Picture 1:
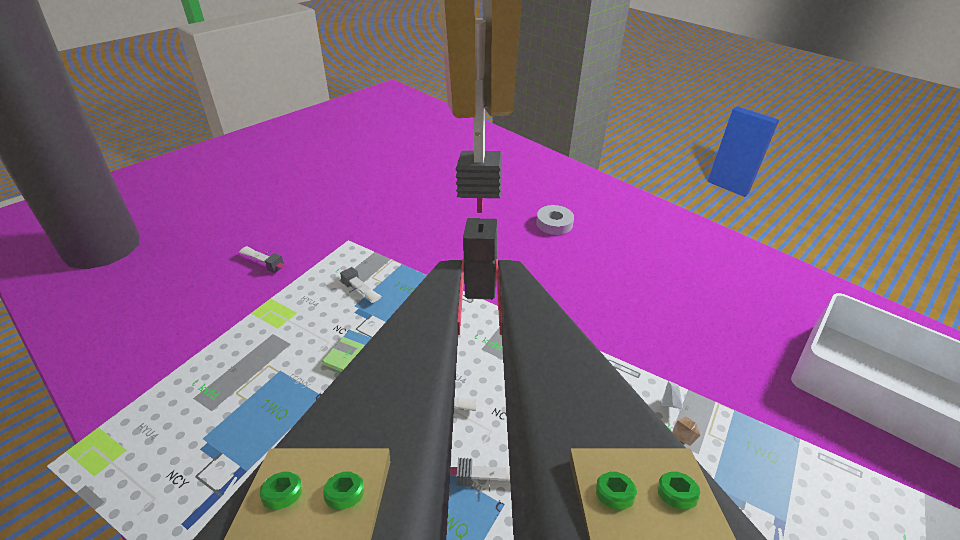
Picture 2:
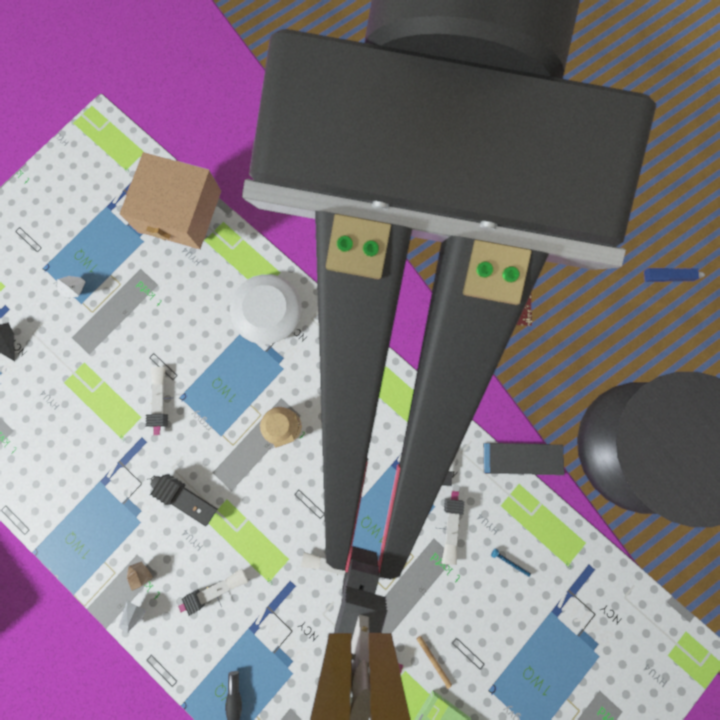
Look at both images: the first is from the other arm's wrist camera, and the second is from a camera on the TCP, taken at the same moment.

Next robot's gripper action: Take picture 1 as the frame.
It's lined up and straight, so slide it straight in.

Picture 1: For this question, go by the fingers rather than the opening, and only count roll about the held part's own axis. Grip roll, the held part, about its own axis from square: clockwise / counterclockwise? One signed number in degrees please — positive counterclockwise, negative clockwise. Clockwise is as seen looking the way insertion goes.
-15

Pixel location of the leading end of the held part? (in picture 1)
(480, 209)

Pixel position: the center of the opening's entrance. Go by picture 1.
(480, 228)

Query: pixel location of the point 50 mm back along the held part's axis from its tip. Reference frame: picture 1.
(478, 39)

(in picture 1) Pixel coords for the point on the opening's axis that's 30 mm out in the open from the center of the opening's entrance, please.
(479, 137)

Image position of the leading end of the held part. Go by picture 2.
(360, 602)

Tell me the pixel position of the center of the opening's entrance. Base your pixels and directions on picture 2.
(360, 593)

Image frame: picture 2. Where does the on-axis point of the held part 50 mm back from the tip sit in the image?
(360, 701)

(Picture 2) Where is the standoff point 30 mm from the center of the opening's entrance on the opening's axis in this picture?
(360, 640)

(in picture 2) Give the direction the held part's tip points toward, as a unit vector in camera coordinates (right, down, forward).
[0.00, 0.00, 1.00]

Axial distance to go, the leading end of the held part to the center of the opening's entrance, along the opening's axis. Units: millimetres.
6.7 mm

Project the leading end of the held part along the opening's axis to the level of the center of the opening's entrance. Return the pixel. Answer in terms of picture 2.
(360, 593)

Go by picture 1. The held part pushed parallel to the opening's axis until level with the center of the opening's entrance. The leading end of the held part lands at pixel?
(480, 228)
